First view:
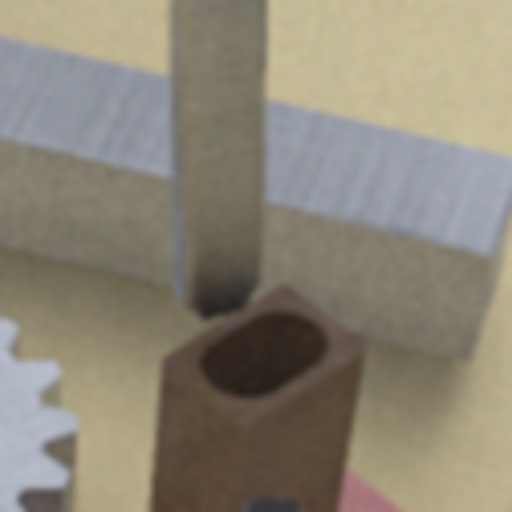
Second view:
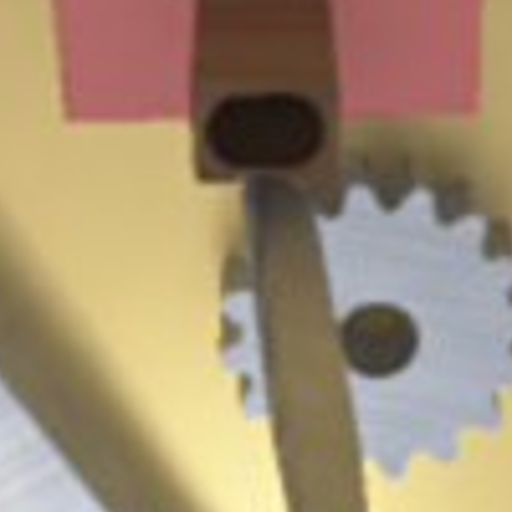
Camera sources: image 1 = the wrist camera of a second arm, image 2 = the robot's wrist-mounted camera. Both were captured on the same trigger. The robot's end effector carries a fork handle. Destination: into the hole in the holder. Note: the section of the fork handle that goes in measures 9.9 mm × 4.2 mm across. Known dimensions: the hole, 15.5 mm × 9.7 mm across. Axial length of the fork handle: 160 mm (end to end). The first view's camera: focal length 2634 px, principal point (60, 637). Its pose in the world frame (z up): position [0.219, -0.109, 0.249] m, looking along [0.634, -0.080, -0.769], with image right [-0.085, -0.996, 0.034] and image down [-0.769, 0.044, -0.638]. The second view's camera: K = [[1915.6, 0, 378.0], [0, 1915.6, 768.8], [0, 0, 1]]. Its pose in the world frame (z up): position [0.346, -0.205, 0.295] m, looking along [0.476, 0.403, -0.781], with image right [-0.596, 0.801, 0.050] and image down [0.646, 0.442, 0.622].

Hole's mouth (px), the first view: (264, 353)
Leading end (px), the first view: (219, 308)
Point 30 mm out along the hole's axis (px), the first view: (293, 132)
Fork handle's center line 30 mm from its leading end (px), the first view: (218, 83)
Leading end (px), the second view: (275, 187)
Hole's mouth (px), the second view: (265, 131)
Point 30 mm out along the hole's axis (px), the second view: (266, 226)
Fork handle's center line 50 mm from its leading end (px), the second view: (307, 388)
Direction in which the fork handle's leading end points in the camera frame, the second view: [-0.11, -0.66, 0.74]
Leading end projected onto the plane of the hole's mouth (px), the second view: (274, 179)
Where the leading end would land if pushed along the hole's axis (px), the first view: (217, 326)
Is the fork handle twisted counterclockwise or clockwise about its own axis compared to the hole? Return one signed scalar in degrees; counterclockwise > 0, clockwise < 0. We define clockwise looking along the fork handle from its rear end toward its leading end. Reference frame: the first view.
-21
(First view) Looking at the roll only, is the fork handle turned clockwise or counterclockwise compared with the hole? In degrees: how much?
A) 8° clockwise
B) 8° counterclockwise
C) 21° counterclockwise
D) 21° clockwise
D
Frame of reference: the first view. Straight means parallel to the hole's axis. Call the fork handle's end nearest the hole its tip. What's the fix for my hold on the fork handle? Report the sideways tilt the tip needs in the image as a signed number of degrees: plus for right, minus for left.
-5°
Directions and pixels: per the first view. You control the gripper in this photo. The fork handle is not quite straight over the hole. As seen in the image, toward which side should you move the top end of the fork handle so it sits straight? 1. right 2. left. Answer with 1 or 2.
1
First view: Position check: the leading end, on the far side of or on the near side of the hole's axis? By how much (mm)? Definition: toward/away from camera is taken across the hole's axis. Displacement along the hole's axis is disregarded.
Far side, 3.4 mm
